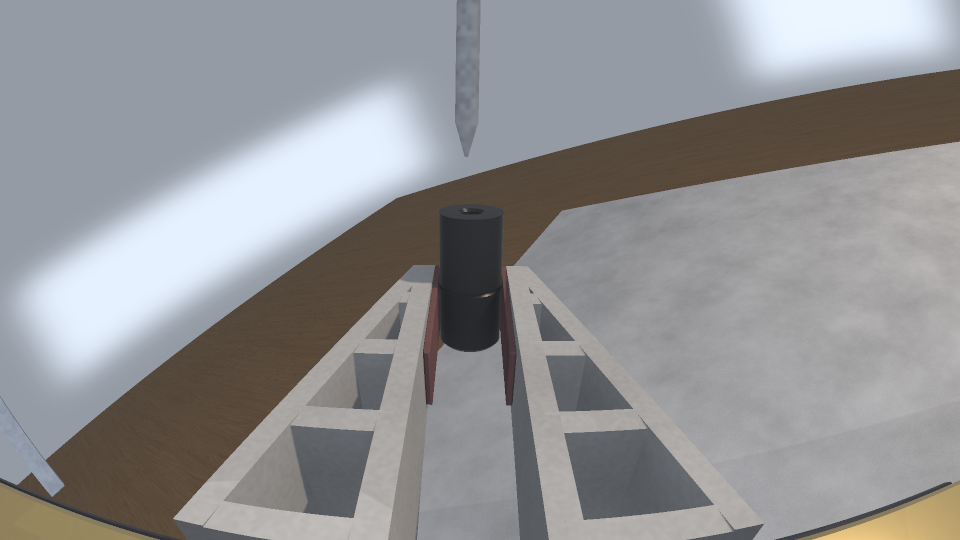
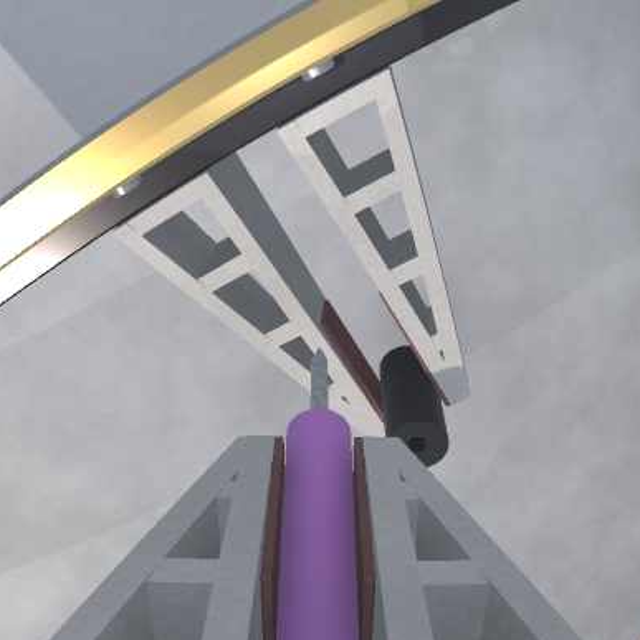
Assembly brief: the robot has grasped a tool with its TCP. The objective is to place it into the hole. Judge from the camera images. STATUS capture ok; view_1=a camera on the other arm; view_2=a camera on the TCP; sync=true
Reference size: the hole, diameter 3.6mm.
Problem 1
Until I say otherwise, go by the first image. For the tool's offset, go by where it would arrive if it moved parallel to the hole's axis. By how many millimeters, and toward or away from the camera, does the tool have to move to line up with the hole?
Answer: 33.1 mm away from the camera.
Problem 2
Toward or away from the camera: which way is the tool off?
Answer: Toward the camera
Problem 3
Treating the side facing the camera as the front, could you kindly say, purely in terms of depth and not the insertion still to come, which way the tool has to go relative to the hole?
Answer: Toward the back
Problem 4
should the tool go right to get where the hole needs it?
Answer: yes
